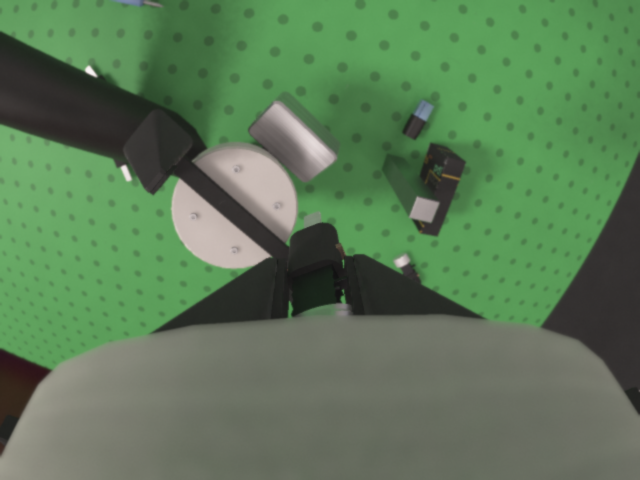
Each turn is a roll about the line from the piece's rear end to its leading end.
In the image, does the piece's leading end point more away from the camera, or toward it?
Away
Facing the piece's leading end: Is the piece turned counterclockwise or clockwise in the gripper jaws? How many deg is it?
21° clockwise
